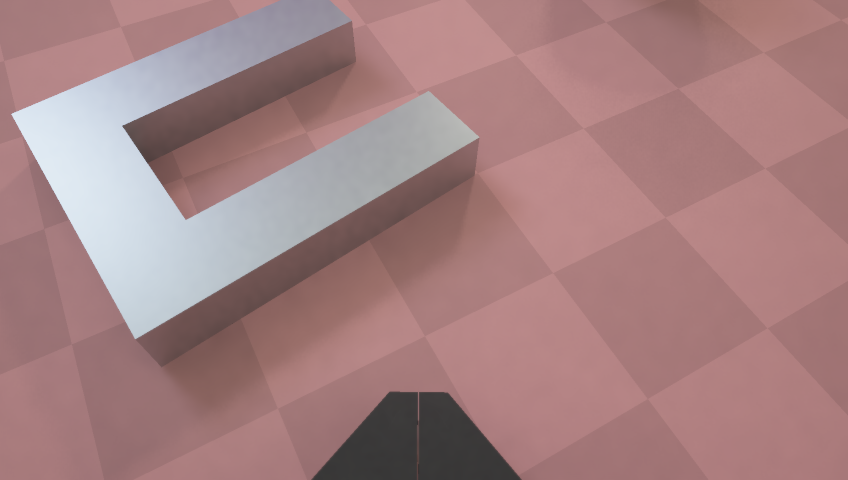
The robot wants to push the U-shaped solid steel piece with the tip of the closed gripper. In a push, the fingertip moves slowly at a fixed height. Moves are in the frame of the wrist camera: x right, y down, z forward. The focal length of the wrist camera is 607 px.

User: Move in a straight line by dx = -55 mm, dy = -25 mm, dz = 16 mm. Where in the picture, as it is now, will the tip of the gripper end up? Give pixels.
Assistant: [192, 281]

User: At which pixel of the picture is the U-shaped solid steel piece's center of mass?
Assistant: [230, 155]

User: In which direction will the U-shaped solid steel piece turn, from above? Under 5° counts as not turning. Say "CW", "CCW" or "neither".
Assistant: CW
